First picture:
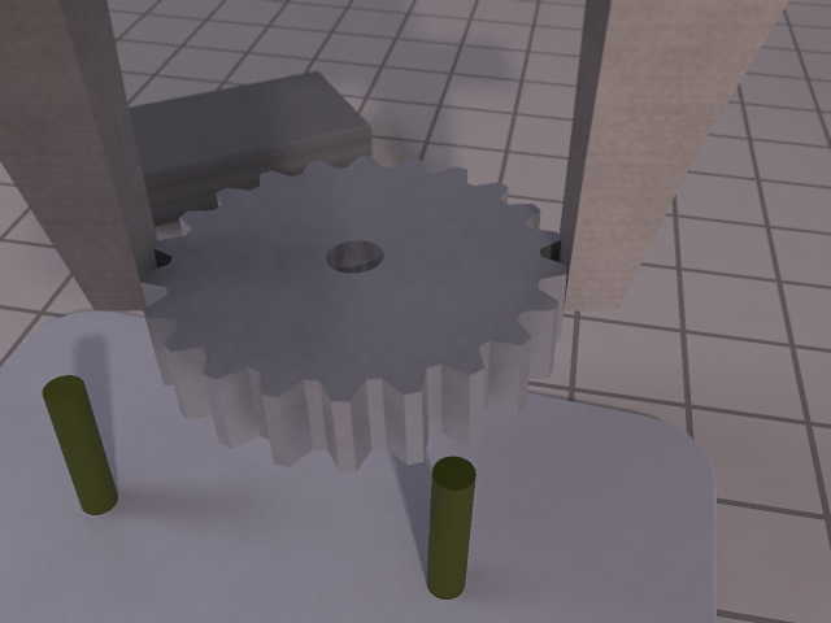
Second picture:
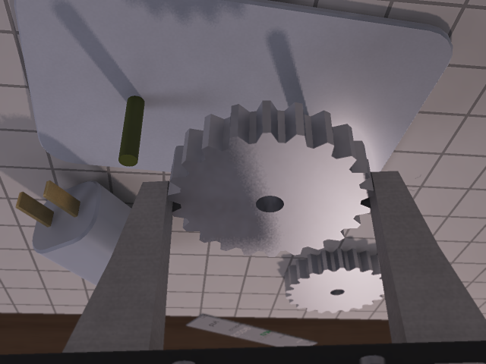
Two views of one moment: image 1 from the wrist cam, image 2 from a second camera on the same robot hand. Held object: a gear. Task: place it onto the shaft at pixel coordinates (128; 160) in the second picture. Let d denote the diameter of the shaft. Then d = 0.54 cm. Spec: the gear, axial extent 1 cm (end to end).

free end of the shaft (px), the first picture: (63, 389)
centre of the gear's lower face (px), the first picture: (360, 322)
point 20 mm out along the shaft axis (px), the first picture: (24, 268)
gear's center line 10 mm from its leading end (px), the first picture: (355, 257)
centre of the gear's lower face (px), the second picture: (269, 173)
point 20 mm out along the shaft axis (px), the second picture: (120, 220)
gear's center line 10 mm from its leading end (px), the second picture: (269, 203)
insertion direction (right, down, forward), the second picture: [-0.03, -0.80, 0.60]
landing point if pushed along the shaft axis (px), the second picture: (267, 144)
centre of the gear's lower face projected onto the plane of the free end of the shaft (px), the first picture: (361, 378)

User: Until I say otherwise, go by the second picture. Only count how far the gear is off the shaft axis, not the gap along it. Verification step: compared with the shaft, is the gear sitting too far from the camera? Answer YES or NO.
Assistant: NO

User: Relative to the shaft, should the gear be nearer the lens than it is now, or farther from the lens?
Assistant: Farther

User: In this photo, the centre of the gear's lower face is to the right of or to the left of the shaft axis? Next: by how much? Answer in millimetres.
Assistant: 38 mm right

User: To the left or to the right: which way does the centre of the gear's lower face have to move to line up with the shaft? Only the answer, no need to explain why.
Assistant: left

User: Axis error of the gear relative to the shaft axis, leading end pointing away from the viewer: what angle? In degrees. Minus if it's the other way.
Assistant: 2

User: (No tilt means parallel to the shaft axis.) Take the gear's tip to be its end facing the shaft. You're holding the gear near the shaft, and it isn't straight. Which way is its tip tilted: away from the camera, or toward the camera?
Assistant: away

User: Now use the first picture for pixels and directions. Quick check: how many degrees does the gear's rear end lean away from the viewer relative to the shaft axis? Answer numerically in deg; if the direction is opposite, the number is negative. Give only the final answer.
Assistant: 3

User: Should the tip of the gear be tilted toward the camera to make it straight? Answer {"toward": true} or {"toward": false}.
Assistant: {"toward": false}
